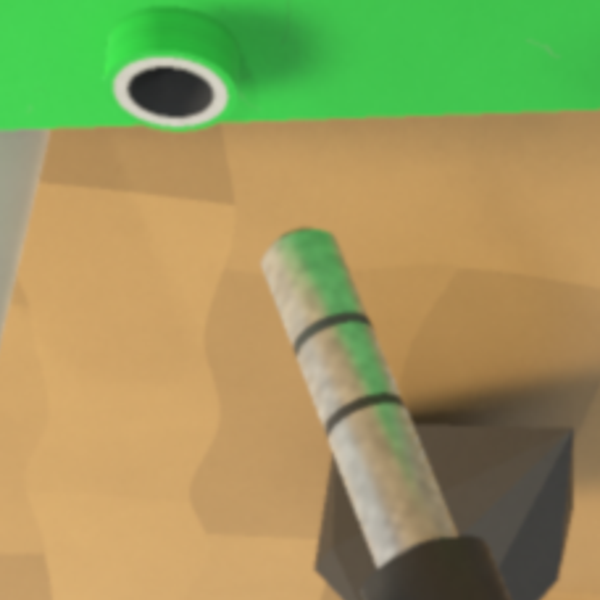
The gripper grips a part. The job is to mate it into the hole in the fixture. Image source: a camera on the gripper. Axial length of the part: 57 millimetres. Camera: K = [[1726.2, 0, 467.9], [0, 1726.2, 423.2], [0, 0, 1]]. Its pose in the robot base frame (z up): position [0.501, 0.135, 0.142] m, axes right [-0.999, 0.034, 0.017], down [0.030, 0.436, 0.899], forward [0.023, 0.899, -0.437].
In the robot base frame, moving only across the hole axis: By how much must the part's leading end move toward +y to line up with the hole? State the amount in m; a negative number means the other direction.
-0.0039
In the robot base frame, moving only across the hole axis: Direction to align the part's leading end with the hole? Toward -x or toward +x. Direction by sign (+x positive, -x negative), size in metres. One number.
0.0101
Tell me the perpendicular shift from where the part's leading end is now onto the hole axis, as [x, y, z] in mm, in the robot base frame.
[10.1, -3.9, 0.0]
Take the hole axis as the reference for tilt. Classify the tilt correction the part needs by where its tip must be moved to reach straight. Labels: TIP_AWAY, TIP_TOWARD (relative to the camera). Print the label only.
TIP_TOWARD
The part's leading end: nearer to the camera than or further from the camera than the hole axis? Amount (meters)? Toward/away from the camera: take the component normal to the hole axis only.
further, 0.0020 m
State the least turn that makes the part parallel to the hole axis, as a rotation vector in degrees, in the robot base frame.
[0, 20, 0]
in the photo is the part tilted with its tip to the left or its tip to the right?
left
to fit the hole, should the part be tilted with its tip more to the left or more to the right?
right
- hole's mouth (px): (170, 92)
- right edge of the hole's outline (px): (214, 95)
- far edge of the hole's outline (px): (171, 118)
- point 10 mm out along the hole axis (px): (163, 195)
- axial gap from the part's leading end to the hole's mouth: 0.0125 m
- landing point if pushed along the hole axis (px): (300, 116)
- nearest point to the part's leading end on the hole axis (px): (161, 222)
